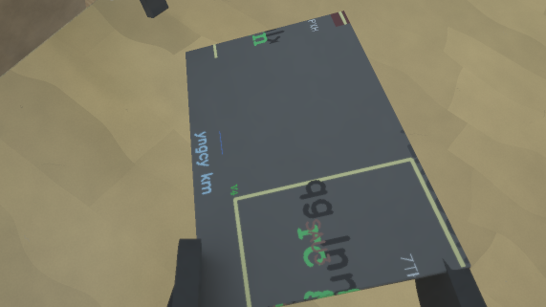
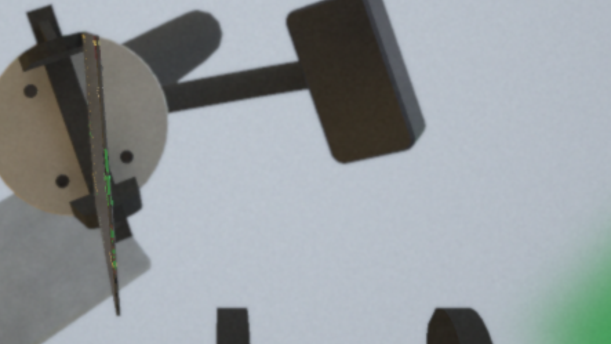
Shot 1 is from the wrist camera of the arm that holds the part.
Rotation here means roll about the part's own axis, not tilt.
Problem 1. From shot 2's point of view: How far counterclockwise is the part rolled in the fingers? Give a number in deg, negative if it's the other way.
-15

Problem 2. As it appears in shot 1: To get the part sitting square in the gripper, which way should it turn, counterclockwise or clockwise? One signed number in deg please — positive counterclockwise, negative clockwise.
-15

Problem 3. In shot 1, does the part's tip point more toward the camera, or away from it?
away
